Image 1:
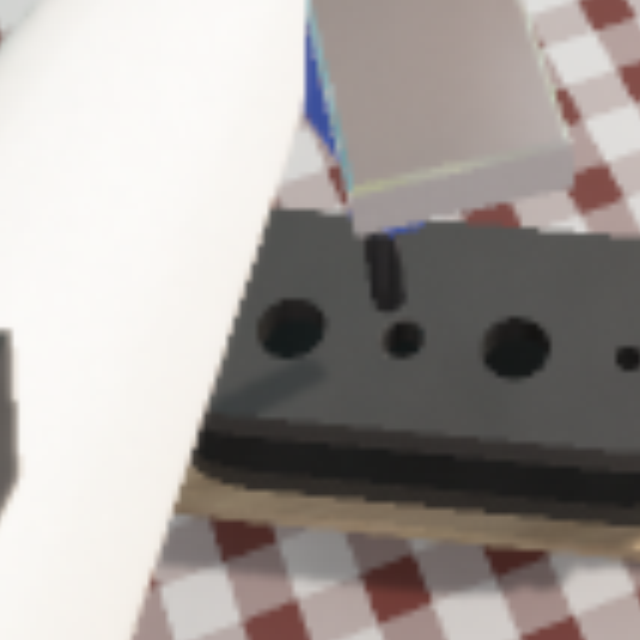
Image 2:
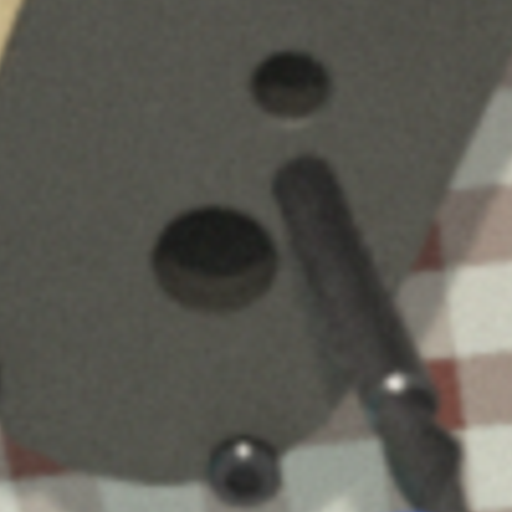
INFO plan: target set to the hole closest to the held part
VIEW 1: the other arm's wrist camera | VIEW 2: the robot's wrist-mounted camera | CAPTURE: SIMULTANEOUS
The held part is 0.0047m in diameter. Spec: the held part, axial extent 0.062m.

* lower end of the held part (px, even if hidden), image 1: (389, 297)
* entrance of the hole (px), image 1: (402, 338)
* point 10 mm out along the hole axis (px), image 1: (396, 299)
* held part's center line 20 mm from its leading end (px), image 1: (381, 243)
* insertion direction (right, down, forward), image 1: [0.04, 0.72, 0.70]
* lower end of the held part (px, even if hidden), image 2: (301, 180)
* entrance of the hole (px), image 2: (290, 89)
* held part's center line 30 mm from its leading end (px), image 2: (415, 433)
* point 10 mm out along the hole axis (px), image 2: (289, 153)
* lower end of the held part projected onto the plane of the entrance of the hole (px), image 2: (301, 101)
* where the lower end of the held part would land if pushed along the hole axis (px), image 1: (396, 344)
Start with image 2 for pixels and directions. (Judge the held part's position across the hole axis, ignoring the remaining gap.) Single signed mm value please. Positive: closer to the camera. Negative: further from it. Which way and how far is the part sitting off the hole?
-1
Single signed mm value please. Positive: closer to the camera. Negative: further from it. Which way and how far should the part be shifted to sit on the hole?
1
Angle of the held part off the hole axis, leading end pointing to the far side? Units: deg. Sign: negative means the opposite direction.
-1
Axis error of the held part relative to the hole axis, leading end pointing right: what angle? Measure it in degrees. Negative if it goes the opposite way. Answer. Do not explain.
-13
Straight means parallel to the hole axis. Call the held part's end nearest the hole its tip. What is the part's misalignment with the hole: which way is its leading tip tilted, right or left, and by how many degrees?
Left, 13 degrees
